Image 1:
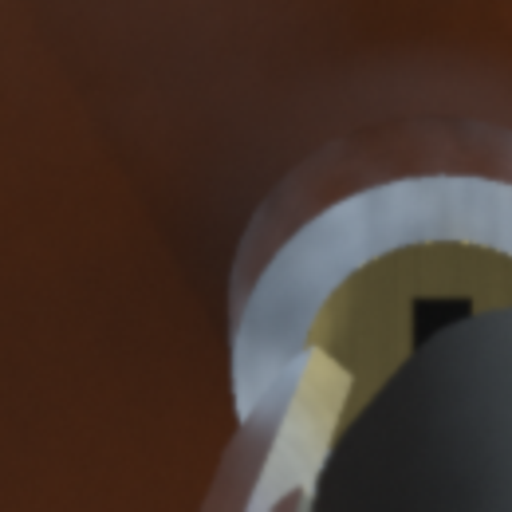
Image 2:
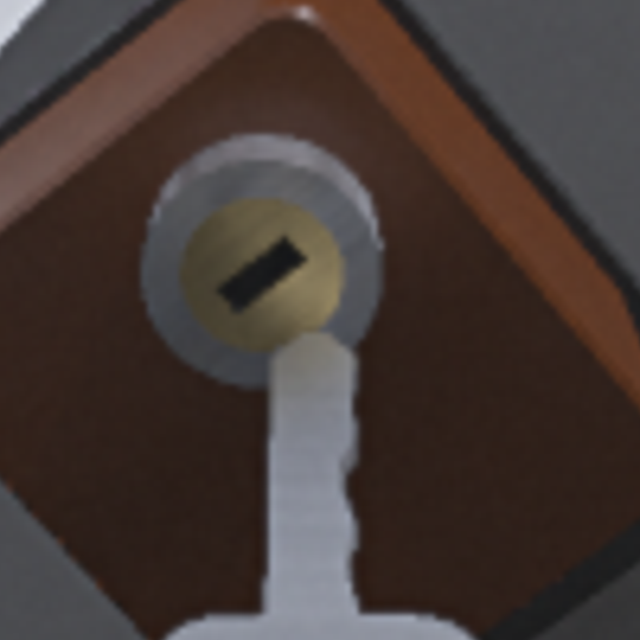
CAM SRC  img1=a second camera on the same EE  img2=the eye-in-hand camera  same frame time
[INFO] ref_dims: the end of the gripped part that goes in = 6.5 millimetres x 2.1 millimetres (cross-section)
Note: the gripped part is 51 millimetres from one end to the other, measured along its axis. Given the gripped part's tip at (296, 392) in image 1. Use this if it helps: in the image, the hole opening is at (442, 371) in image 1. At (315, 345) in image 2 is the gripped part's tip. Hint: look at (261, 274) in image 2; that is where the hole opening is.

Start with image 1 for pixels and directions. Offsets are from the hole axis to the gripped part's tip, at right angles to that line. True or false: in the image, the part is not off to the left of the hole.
False
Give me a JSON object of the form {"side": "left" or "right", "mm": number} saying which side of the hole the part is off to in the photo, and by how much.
{"side": "left", "mm": 6.4}
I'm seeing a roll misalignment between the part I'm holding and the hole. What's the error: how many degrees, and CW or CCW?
39° CW
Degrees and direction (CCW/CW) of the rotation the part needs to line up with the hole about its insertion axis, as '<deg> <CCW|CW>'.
39 CCW
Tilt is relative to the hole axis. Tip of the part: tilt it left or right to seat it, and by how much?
Left by 10°
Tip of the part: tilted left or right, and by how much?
Right by 10°
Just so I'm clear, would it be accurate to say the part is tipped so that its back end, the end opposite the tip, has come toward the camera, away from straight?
Yes
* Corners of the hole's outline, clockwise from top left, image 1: (411, 297), (473, 296), (473, 443), (412, 445)
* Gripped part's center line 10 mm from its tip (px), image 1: (262, 474)
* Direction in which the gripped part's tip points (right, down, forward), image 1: [0.19, -0.08, 0.98]
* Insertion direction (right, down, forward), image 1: [0.00, -0.22, 0.98]
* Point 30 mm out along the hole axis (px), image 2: (247, 445)
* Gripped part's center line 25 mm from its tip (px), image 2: (317, 573)
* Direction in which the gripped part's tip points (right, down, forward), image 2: [-0.01, -0.44, 0.90]
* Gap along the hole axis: 1.7 mm
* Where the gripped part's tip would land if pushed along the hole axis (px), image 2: (315, 336)
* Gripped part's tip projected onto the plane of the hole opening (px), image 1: (294, 374)
